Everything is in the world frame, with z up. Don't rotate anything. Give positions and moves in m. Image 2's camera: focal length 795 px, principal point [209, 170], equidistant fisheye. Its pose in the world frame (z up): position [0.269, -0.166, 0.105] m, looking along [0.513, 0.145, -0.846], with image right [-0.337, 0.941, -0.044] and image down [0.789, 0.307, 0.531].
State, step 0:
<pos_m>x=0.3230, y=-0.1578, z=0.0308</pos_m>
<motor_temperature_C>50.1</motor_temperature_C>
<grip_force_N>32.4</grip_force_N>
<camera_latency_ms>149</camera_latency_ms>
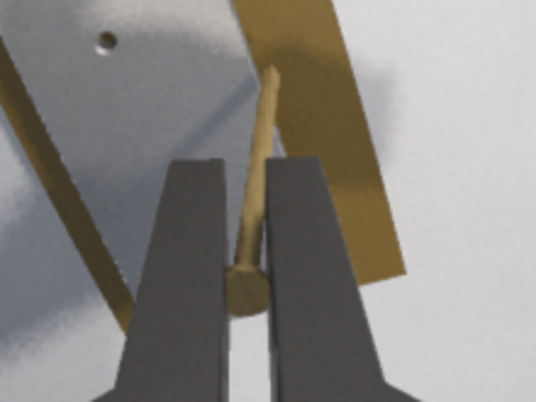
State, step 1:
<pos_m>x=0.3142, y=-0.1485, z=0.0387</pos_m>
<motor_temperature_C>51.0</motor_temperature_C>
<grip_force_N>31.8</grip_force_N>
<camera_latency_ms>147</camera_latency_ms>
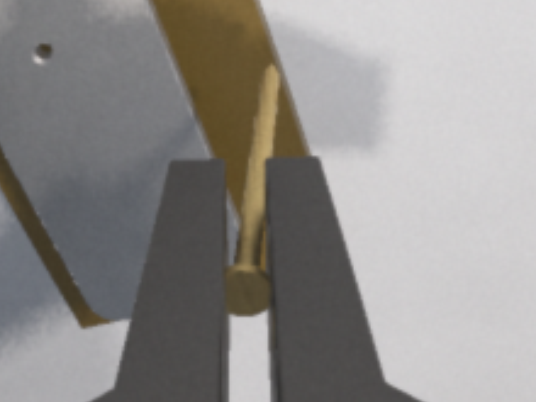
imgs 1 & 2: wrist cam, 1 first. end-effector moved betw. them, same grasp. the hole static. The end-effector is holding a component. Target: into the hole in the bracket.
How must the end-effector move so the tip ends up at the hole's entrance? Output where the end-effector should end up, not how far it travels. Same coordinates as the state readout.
x=0.3280, y=-0.1811, z=0.0306

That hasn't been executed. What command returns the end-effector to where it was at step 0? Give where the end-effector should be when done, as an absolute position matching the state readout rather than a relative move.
x=0.3230, y=-0.1578, z=0.0308
